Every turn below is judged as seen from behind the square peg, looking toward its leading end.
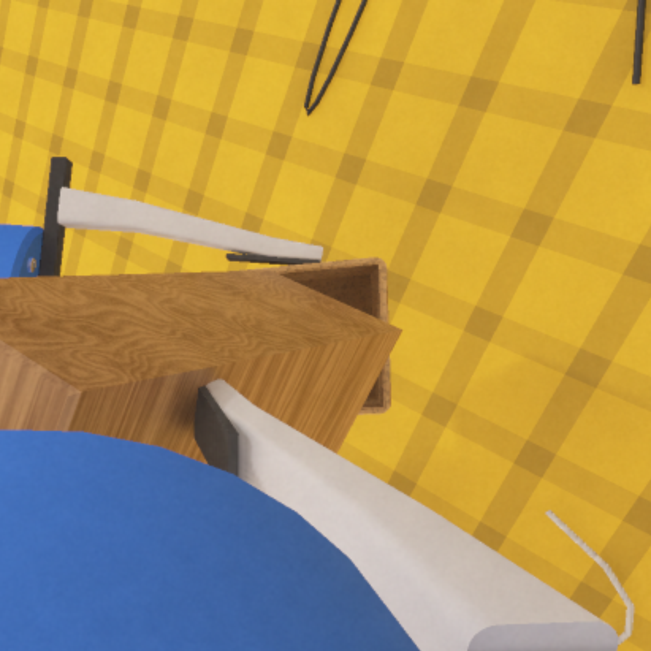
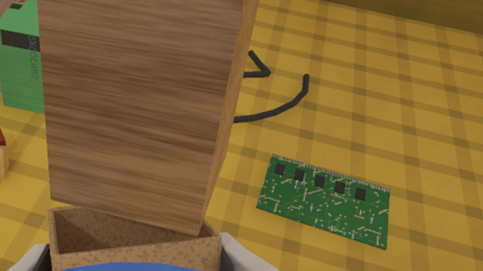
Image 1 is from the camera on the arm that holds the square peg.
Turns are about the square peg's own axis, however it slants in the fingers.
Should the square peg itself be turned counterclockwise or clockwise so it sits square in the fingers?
Counterclockwise
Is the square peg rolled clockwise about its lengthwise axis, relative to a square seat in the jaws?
Yes
